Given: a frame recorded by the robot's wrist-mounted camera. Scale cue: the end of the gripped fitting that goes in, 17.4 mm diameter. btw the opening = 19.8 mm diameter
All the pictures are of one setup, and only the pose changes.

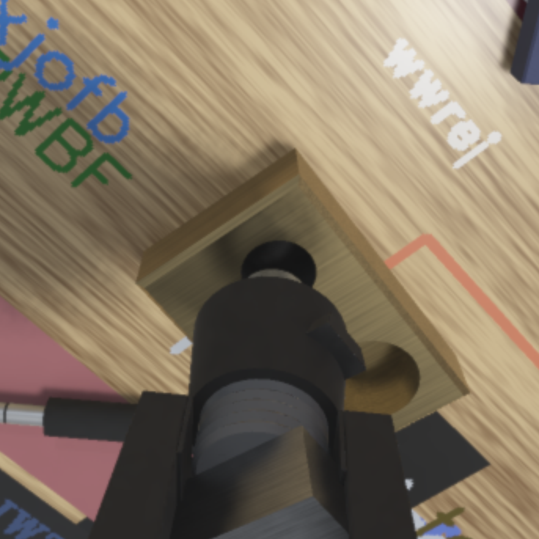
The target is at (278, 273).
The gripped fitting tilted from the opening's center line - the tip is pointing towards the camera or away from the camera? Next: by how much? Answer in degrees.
1.7 deg towards

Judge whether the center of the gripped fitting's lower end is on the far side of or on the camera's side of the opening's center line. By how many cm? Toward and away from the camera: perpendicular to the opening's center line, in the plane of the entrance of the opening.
0.11 cm to the far side

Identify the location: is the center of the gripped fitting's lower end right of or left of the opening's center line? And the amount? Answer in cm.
0.17 cm left

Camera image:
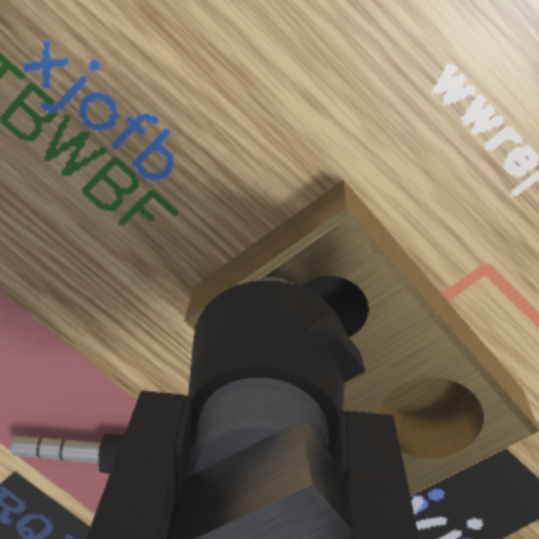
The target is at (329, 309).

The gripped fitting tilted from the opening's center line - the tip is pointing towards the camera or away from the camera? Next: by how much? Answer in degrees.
0.0 deg

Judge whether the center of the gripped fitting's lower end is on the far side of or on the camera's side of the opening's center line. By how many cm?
0.20 cm to the camera's side

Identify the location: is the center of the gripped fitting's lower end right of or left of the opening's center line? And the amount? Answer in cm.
1.42 cm left

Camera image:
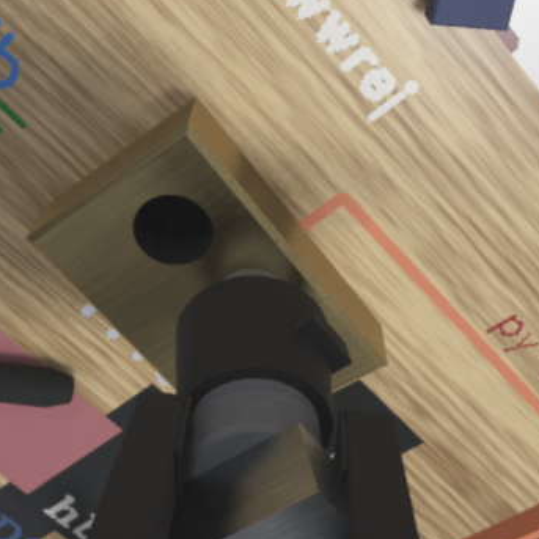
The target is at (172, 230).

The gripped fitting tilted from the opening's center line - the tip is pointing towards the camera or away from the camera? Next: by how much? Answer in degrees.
0.6 deg away

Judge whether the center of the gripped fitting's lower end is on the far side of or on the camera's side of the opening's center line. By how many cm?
1.44 cm to the far side

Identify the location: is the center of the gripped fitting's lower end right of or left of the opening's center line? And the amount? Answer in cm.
2.18 cm right

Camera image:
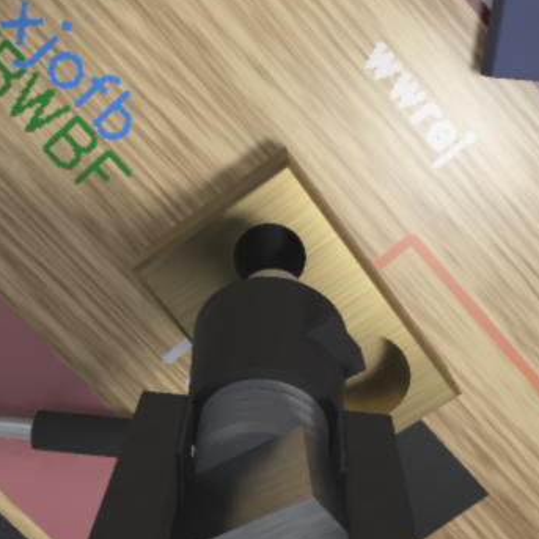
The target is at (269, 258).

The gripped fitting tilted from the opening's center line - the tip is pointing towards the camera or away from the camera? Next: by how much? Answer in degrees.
13.7 deg towards

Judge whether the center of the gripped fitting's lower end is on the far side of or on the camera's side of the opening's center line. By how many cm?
0.47 cm to the far side

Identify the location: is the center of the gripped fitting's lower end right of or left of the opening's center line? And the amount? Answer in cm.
0.01 cm right

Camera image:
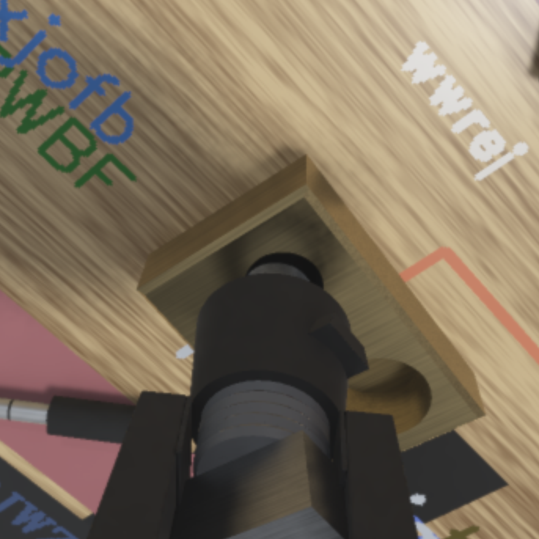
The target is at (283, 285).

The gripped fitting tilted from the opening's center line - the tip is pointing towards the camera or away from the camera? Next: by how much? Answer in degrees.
2.6 deg towards

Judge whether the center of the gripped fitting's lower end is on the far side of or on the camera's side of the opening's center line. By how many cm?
0.08 cm to the far side

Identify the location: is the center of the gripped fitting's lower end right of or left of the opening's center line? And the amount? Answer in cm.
0.16 cm left

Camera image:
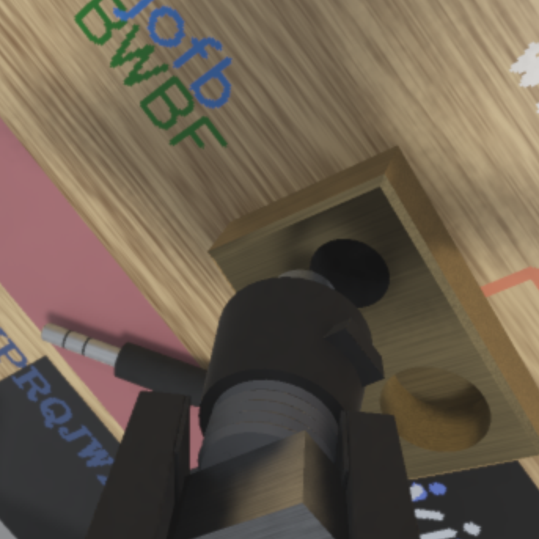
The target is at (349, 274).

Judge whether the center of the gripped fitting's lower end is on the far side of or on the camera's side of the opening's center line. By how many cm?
0.93 cm to the far side

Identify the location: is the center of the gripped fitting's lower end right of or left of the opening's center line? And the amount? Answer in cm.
0.76 cm left

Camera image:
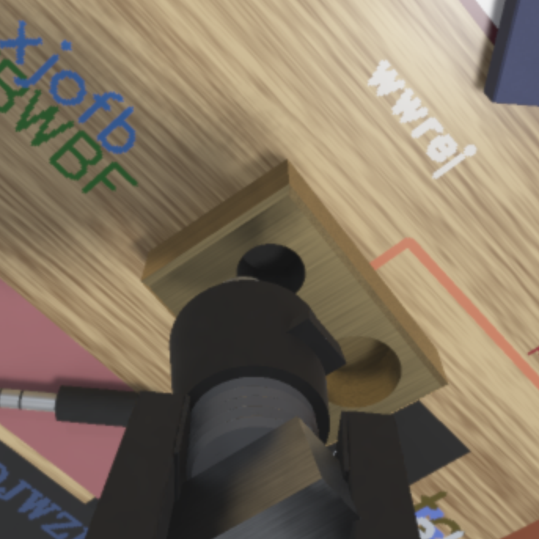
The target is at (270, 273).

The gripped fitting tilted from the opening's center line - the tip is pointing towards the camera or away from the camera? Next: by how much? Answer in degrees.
1.7 deg away

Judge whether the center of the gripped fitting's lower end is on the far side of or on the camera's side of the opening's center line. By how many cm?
0.61 cm to the camera's side

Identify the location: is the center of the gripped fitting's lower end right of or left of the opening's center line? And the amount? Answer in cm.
0.75 cm left

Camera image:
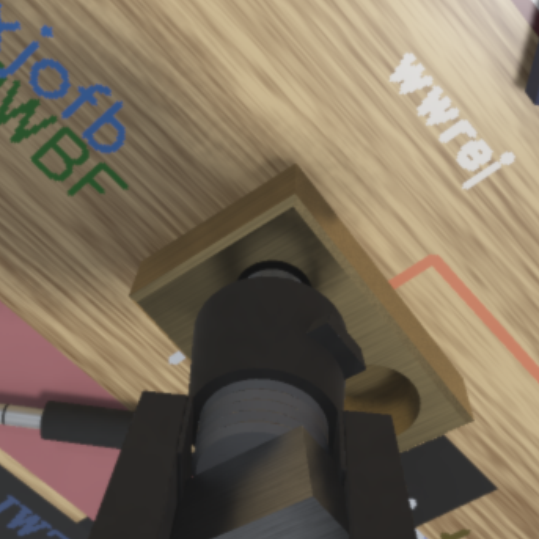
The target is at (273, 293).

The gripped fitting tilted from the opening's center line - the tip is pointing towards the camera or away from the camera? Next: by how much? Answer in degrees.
0.0 deg

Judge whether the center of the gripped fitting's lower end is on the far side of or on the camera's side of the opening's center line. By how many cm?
0.00 cm

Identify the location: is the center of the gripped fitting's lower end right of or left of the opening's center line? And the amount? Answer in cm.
0.00 cm
